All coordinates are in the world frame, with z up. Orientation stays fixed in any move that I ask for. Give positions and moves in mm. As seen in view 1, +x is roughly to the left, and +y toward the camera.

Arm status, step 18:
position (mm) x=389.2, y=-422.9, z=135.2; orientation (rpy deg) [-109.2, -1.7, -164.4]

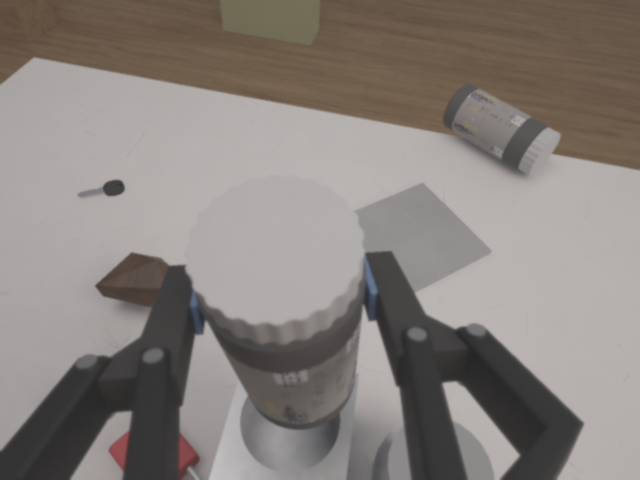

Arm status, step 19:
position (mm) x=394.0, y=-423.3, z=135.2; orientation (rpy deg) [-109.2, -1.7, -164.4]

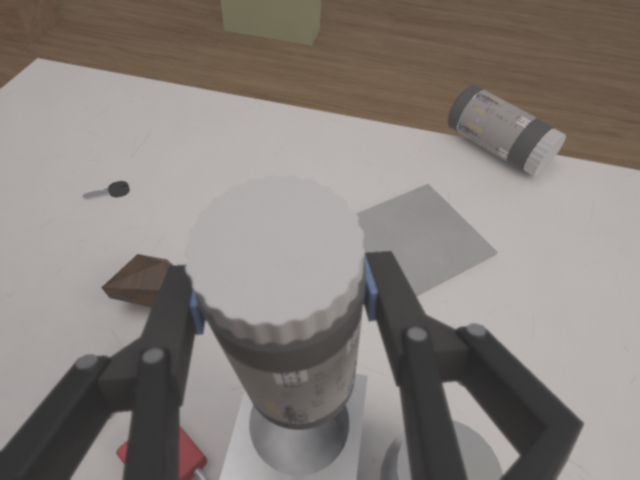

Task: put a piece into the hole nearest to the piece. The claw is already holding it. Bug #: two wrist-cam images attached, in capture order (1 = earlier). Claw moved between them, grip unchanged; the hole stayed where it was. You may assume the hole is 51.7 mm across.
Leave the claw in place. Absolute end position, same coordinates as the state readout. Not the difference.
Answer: x=394.0, y=-423.3, z=135.2
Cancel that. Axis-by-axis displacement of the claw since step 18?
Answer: x=4.8, y=-0.4, z=0.0
